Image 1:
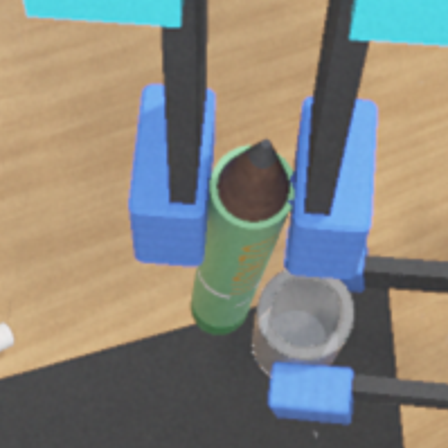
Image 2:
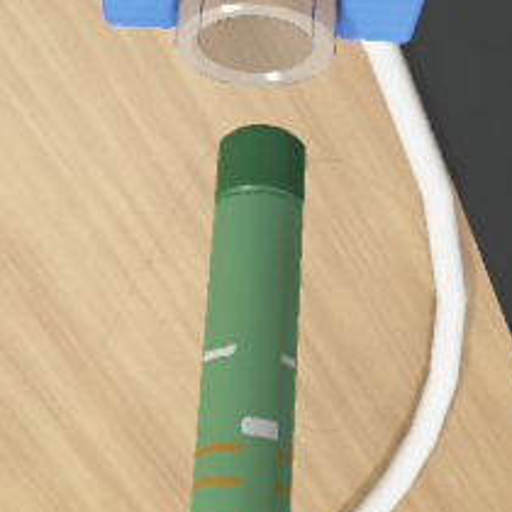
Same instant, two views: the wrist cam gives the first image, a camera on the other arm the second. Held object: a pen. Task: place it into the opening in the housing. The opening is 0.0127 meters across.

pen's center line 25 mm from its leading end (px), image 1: (226, 279)
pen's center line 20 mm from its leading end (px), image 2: (253, 298)
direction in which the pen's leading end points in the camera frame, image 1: [0.00, 0.16, 0.99]
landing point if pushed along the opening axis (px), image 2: (264, 117)
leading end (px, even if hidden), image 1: (218, 307)
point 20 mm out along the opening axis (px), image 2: (243, 218)
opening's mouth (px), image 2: (254, 50)
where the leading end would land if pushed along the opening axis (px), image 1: (218, 310)
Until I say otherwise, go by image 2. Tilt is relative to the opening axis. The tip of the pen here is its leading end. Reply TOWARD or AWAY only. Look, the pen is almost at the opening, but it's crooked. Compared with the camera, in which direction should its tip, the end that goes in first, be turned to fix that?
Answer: TOWARD
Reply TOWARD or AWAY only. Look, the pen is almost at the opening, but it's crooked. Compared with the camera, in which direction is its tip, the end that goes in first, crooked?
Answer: AWAY
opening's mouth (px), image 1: (305, 311)
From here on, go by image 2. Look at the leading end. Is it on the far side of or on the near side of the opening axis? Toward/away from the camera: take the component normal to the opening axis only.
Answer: far side
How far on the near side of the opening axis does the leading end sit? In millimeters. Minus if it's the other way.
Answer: -15.8
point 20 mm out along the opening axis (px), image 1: (313, 289)
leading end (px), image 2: (262, 141)
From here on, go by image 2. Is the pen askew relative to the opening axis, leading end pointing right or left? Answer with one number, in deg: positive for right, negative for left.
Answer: 0
